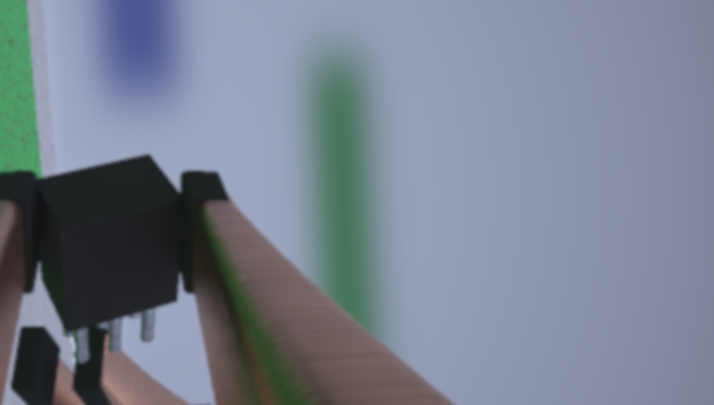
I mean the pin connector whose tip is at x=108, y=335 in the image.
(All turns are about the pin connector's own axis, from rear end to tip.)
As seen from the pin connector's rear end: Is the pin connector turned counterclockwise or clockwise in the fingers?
Counterclockwise
